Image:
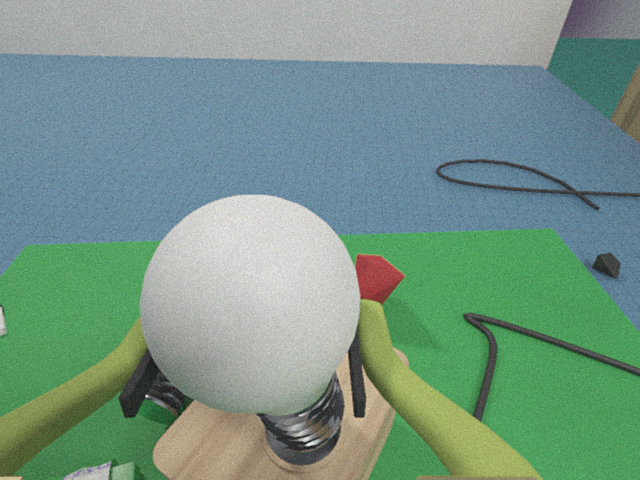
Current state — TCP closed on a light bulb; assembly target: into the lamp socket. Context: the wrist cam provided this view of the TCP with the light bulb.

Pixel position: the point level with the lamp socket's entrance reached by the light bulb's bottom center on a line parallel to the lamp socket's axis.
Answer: (306, 428)
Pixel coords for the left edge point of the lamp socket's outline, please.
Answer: (264, 426)
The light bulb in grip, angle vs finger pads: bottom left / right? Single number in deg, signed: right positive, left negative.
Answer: 10
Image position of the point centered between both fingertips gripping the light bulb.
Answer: (266, 305)
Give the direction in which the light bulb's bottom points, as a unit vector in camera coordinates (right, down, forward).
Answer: [0.18, 0.74, 0.65]
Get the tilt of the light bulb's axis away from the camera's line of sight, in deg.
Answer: 27
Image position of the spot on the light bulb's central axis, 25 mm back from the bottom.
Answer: (287, 369)
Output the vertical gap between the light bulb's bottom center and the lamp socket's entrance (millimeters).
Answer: 13.9
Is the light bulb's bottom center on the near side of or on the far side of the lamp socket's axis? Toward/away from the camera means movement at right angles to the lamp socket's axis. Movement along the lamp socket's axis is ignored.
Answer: near side
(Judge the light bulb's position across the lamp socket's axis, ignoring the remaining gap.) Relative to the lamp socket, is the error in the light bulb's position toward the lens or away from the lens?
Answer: Toward the lens
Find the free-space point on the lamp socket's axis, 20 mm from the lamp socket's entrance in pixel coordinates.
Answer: (301, 394)
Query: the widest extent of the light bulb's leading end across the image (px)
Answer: 78
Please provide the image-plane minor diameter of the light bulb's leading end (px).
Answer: 69
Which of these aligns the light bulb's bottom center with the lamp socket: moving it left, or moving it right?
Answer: left
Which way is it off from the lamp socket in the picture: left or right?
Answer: Right
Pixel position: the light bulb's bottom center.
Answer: (305, 409)
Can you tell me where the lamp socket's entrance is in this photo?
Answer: (303, 423)
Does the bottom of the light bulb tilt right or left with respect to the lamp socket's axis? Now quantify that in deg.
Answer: 10 degrees right
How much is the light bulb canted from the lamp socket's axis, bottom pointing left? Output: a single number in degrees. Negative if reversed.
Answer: -10
